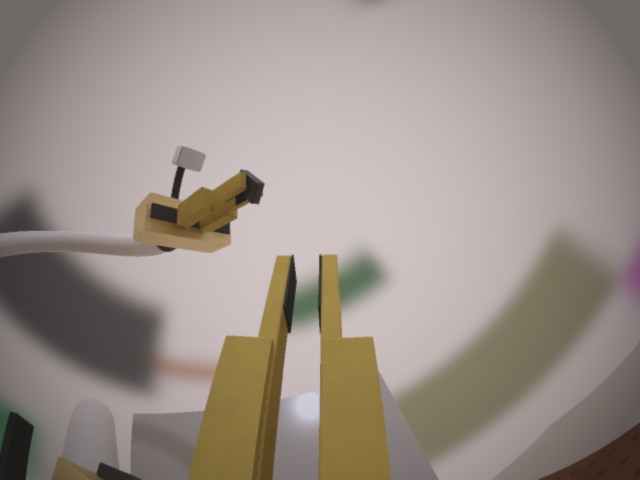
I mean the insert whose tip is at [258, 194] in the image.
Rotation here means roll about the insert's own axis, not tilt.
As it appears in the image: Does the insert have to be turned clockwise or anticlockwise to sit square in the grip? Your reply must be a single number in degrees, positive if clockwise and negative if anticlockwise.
16

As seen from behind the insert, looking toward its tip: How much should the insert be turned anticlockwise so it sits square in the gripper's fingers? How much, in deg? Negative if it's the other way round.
16

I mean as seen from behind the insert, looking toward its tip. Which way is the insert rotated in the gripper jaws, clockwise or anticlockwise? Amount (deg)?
16° clockwise
